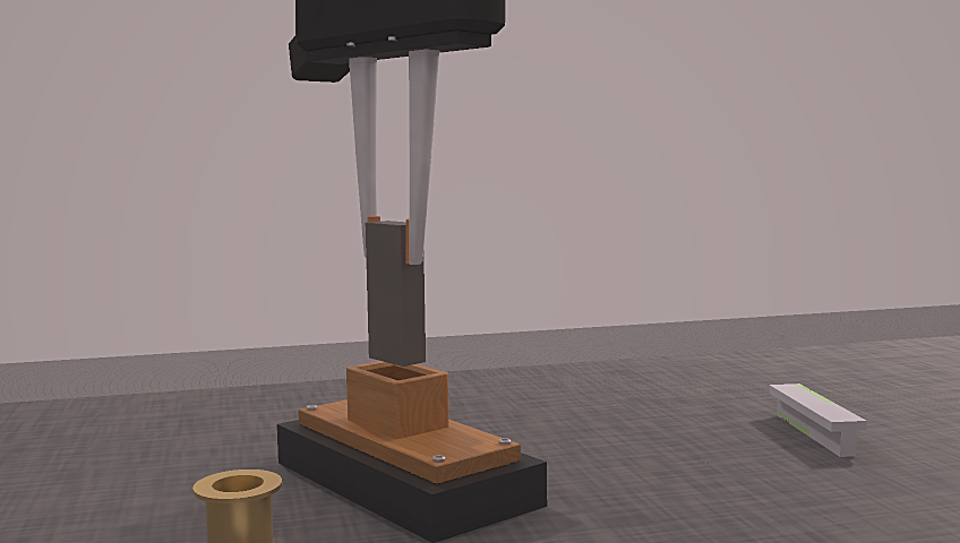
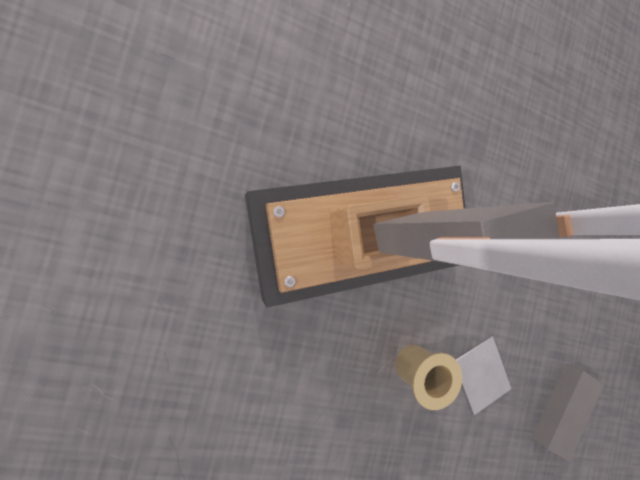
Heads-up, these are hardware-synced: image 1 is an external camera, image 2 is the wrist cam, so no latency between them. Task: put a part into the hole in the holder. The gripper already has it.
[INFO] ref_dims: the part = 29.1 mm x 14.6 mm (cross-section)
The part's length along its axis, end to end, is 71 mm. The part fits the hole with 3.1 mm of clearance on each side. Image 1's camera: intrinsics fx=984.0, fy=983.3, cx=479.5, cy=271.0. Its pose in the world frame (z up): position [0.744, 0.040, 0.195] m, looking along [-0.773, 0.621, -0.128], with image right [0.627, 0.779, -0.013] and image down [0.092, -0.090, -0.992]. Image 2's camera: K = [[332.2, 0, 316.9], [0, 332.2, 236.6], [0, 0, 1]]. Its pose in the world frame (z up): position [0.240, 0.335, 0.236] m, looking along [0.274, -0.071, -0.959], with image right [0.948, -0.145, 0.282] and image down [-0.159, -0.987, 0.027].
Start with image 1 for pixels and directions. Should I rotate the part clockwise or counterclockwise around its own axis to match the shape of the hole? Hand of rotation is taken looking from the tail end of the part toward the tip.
Clockwise
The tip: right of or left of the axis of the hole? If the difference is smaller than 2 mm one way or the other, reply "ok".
ok
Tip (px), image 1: (397, 360)
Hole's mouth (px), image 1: (396, 370)
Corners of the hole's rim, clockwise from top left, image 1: (361, 367), (394, 361), (432, 372), (398, 379)
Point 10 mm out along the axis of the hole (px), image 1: (395, 351)
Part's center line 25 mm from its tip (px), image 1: (395, 312)
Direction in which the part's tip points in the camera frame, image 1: [0.01, 0.99, 0.13]
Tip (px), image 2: (401, 231)
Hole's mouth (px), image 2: (393, 231)
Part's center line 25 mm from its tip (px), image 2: (431, 232)
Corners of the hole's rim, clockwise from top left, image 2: (360, 216), (420, 207), (424, 245), (365, 256)
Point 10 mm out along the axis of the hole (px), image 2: (403, 231)
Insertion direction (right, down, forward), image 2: [-0.28, -0.03, 0.96]
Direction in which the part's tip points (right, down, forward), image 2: [-0.28, -0.03, 0.96]
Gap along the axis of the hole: 5.5 mm
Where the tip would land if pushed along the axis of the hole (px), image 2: (395, 231)
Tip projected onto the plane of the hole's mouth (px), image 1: (397, 370)
